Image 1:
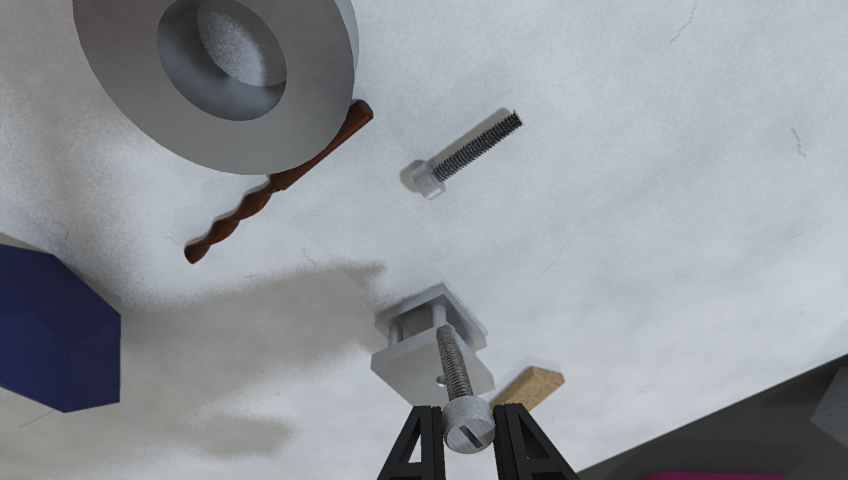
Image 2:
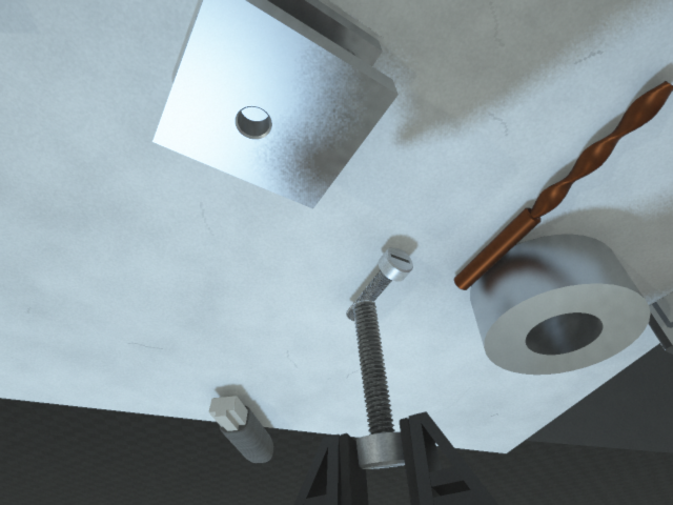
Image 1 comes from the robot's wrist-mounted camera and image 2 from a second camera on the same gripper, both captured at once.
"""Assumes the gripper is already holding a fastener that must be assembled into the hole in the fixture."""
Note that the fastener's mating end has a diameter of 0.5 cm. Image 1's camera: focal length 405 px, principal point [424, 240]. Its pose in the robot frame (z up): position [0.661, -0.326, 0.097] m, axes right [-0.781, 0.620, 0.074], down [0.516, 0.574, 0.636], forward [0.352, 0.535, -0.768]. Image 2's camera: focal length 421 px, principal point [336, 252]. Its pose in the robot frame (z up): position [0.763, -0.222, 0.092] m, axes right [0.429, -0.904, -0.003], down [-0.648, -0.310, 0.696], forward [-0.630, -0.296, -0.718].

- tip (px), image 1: [445, 332]
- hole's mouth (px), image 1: [444, 380]
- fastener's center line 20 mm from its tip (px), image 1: [460, 392]
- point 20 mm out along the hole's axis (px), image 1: [449, 440]
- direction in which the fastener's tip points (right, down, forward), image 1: [-0.10, -0.39, 0.91]
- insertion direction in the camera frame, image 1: [-0.03, -0.58, 0.82]
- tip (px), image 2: [364, 304]
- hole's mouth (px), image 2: [253, 123]
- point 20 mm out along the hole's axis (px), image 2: [244, 198]
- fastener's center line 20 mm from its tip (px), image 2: [377, 403]
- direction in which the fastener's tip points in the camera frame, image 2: [-0.10, -0.86, 0.51]
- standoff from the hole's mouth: 14 mm
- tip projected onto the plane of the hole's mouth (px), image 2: [356, 254]
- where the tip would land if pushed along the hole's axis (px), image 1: [441, 291]
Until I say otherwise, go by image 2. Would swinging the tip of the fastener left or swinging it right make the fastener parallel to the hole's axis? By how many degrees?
1 deg right
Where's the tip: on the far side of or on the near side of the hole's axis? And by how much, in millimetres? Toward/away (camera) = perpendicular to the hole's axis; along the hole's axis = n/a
34 mm to the far side
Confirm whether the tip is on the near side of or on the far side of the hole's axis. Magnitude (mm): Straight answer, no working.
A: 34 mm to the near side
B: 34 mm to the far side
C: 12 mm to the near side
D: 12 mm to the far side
B
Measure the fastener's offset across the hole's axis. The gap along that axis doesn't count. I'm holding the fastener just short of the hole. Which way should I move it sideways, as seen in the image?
Left.
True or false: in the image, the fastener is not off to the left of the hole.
True
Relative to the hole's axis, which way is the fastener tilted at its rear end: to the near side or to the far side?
far side
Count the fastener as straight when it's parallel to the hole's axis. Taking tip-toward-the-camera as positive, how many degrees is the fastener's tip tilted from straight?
13 degrees
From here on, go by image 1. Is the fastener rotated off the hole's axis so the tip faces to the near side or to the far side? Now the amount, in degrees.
12 deg to the far side
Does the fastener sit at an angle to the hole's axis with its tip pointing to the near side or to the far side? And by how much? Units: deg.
12 deg to the far side
